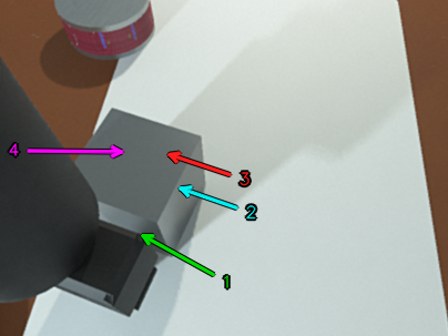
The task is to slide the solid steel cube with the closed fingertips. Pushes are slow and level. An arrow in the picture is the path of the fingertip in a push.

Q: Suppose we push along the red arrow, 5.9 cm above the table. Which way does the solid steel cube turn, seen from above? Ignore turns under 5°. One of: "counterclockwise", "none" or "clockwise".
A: counterclockwise
